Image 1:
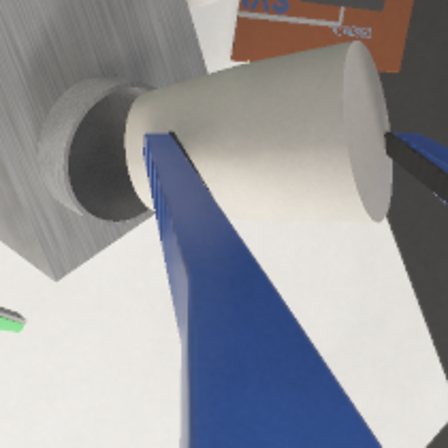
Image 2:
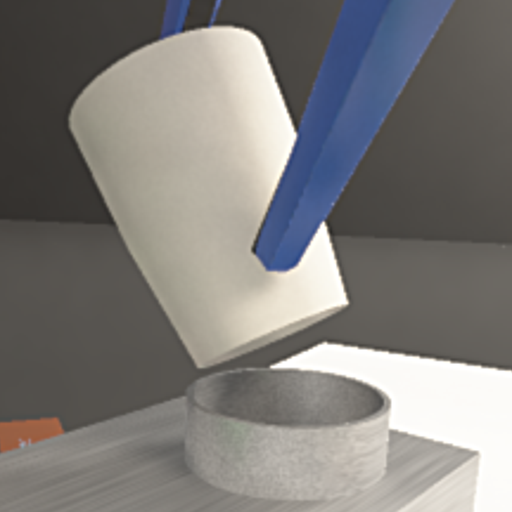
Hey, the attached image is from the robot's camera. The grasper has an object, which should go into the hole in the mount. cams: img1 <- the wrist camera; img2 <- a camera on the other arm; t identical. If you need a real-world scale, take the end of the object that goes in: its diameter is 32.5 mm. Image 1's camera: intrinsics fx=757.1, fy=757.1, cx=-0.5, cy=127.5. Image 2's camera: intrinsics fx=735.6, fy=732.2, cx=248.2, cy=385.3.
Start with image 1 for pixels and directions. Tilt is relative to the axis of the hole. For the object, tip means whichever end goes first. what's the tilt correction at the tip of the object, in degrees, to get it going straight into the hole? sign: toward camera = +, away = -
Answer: -19°

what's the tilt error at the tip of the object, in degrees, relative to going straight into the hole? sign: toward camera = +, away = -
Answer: +19°

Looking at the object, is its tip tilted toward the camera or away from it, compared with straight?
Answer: toward

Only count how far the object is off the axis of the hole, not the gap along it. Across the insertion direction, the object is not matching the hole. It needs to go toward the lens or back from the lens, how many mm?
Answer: Back from the lens, 1.3 mm.

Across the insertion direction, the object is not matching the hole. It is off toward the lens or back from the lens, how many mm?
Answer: Toward the lens, 1.3 mm.

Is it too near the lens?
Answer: Yes

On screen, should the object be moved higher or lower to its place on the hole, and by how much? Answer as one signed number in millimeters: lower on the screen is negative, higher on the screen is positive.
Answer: -3.2 mm

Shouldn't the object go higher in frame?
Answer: No

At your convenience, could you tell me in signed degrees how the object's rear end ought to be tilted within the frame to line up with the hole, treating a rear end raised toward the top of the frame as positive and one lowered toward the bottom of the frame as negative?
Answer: -24°

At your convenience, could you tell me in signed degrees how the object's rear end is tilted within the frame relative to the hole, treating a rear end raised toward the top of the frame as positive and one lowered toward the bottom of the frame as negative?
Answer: +24°
